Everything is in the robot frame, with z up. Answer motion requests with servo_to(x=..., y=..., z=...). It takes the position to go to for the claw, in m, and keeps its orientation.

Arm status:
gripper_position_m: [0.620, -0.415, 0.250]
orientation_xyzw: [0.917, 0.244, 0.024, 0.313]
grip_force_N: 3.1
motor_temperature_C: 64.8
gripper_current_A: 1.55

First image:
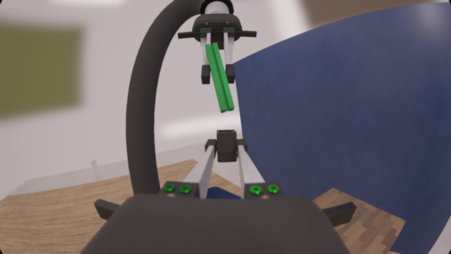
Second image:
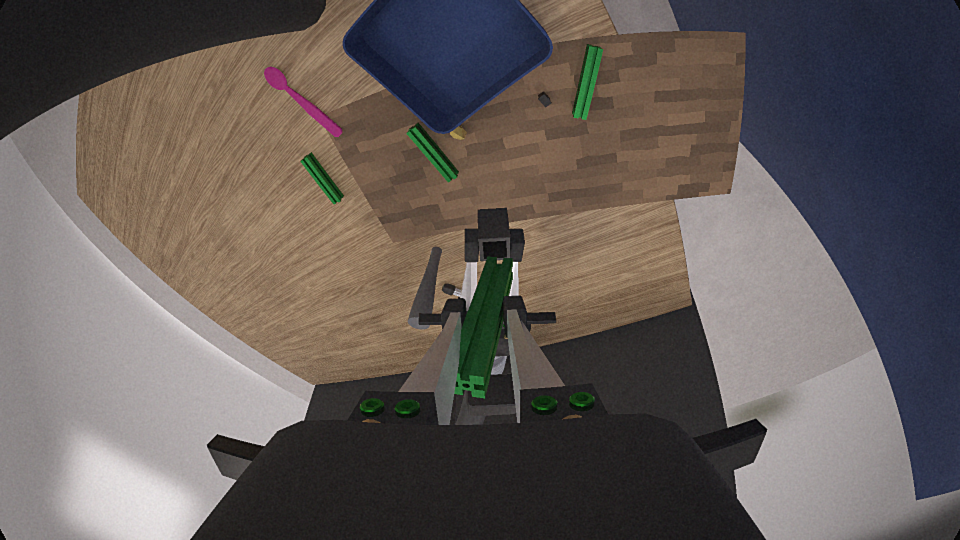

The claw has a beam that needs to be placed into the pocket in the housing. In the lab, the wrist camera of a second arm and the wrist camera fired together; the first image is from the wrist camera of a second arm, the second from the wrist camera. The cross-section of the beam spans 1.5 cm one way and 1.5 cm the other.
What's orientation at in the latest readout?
[0.917, 0.244, 0.024, 0.313]

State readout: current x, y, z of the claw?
[0.620, -0.415, 0.250]

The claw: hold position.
servo_to(x=0.620, y=-0.415, z=0.250)
